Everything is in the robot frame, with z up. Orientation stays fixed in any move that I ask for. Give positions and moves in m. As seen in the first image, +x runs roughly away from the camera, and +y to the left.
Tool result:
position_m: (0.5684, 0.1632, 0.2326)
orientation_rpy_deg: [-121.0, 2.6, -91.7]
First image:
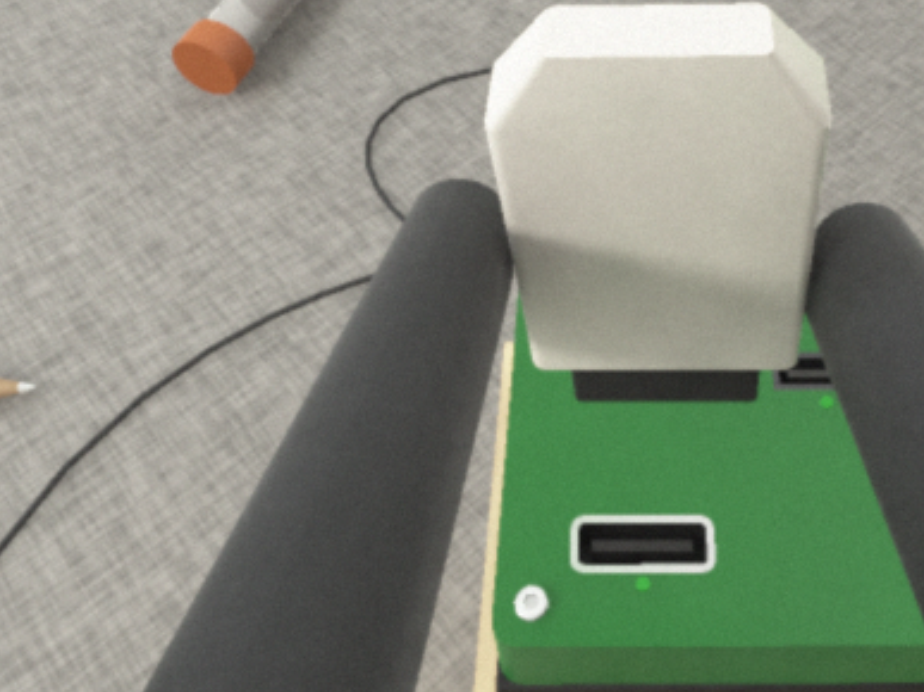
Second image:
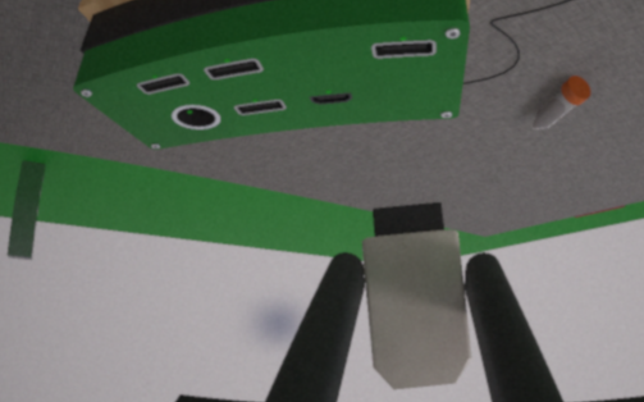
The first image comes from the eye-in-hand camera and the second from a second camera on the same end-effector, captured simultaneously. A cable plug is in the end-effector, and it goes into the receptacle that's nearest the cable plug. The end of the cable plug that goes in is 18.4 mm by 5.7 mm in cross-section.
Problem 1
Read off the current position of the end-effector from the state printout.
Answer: (0.5684, 0.1632, 0.2326)
